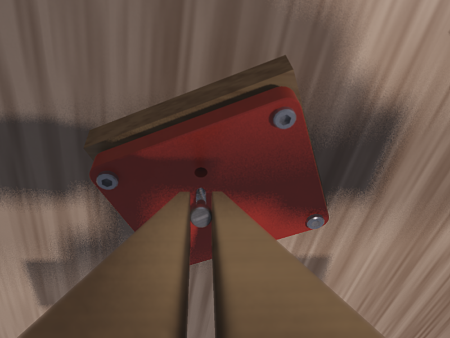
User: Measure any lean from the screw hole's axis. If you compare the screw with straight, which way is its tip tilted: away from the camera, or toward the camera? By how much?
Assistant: Away from the camera, 22 degrees

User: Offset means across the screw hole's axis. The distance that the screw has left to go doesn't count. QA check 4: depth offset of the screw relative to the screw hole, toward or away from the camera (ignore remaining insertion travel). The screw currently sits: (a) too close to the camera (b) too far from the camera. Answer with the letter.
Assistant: b
